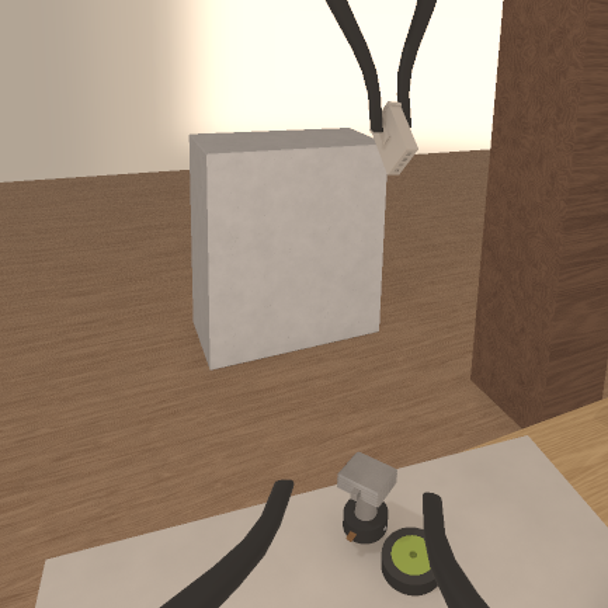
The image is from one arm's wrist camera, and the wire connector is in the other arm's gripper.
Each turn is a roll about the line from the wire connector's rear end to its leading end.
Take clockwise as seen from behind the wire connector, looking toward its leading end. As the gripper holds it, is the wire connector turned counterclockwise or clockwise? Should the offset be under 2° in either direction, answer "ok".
Counterclockwise
